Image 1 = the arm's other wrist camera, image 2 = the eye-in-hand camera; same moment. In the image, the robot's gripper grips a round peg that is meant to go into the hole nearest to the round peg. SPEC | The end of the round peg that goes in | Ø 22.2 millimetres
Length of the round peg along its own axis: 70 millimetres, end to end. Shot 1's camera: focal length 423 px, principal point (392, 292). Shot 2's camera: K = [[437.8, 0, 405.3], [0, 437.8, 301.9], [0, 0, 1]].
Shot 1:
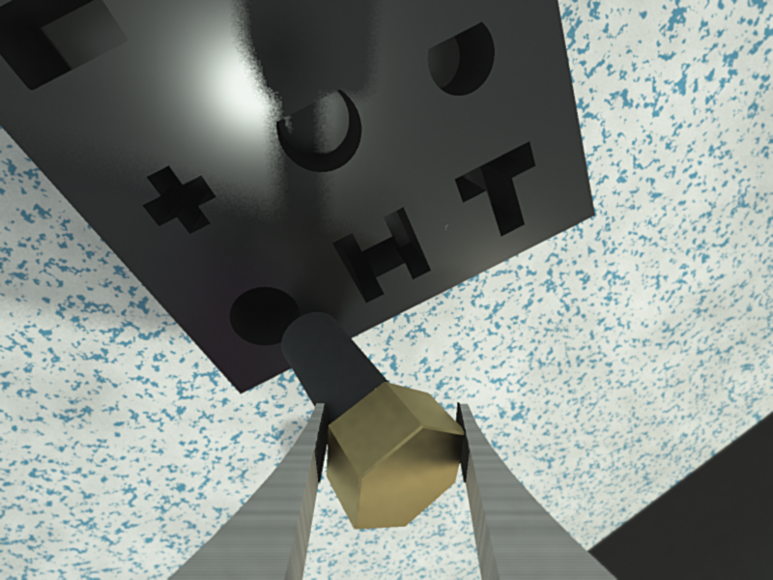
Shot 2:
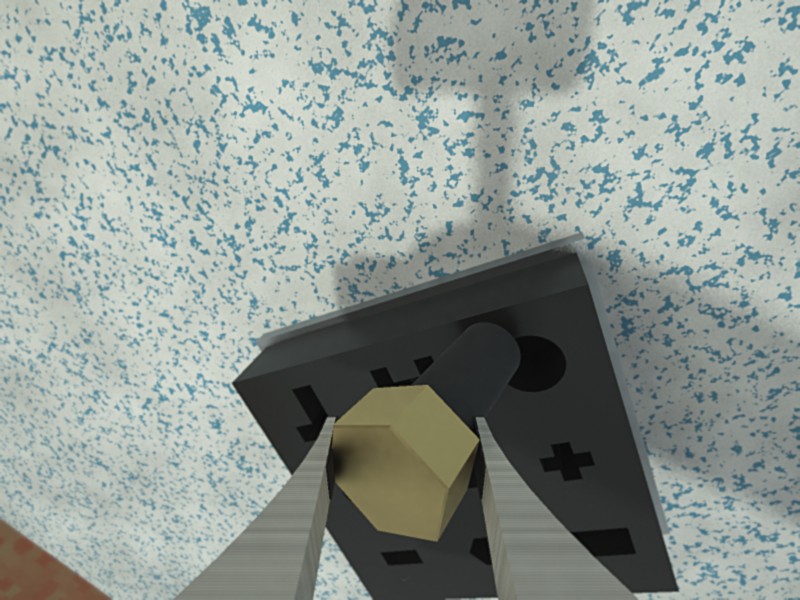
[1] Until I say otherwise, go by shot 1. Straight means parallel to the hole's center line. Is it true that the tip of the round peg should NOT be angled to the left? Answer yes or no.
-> yes
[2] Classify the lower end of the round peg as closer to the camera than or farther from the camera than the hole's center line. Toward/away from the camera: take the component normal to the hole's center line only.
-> Farther
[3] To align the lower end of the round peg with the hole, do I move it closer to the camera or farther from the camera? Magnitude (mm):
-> Closer, 6 mm
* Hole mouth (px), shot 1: (265, 317)
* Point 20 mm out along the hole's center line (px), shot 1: (263, 348)
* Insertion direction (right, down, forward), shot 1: [-0.22, -0.46, 0.86]
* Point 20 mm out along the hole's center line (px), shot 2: (532, 398)
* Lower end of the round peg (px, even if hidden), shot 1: (309, 336)
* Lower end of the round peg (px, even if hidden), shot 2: (491, 348)
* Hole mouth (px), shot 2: (530, 364)
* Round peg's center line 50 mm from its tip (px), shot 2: (424, 431)
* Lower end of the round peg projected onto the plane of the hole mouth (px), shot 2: (491, 342)
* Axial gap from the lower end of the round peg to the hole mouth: 4 mm
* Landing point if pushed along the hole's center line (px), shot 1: (308, 329)
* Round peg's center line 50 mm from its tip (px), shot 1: (374, 426)
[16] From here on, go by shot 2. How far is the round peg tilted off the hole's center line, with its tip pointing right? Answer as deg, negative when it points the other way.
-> 18
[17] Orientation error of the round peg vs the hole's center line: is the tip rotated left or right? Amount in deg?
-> Right, 18°
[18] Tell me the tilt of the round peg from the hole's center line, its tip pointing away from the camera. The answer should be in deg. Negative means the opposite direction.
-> 3
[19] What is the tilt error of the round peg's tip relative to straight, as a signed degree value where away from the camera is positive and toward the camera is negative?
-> +3°
